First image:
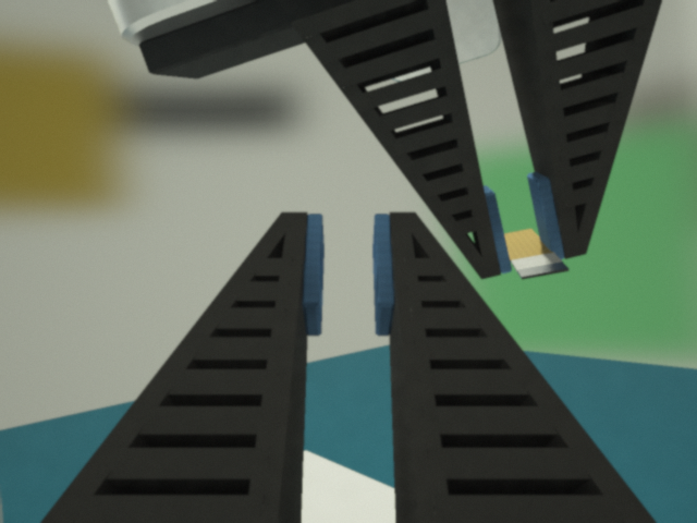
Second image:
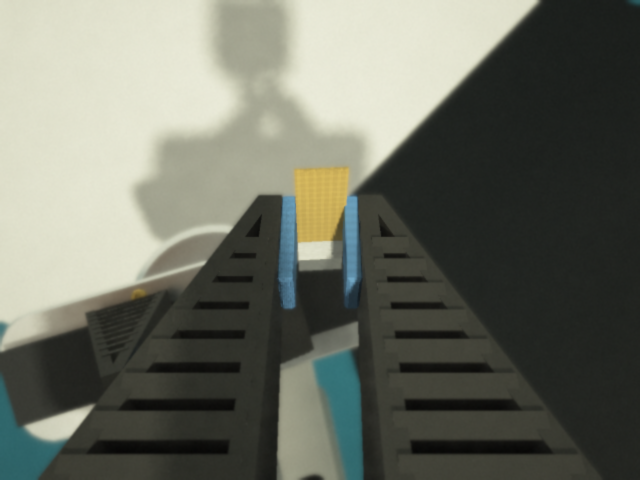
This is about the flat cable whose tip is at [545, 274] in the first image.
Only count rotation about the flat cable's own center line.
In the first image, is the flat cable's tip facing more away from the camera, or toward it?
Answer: Toward
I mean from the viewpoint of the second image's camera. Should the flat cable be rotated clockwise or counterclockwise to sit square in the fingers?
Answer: Clockwise
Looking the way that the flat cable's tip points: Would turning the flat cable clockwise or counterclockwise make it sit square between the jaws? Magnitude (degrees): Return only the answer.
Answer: Clockwise, 4°
